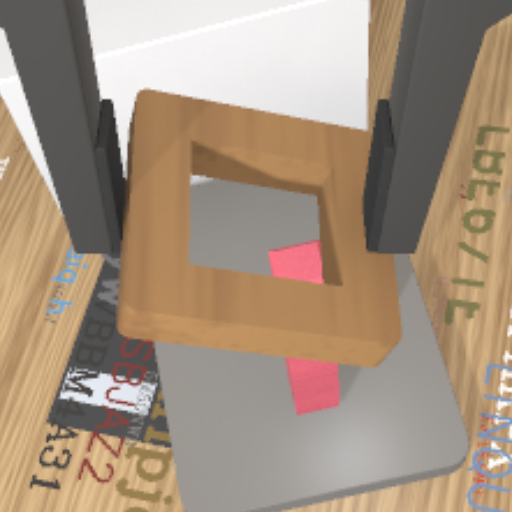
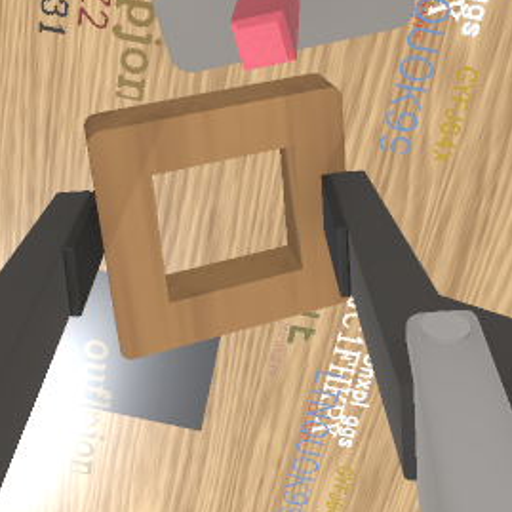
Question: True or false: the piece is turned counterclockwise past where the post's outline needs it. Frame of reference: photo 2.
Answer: False
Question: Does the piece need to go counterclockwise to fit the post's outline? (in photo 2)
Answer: Yes
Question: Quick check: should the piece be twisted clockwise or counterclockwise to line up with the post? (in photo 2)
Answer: counterclockwise
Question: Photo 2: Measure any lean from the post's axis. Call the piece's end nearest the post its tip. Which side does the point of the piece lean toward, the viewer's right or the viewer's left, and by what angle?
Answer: The viewer's left, 20°
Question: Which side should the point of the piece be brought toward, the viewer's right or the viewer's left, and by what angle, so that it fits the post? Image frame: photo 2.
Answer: The viewer's right, 20°
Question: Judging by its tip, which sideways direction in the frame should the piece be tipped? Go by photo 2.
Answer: Right
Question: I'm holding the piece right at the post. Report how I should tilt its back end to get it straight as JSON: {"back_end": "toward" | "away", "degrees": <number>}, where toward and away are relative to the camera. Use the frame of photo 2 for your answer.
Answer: {"back_end": "away", "degrees": 9}
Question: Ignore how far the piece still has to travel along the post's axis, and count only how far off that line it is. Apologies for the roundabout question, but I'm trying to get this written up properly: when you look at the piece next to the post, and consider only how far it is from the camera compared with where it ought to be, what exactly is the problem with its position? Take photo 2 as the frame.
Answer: It's too far from the camera
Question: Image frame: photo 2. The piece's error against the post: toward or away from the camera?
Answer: Away
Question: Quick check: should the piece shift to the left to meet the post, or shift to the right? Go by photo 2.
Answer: It should shift to the right.
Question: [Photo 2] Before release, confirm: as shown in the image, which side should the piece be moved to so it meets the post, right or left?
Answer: Right
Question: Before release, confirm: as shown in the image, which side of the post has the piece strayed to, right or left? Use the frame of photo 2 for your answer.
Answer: Left
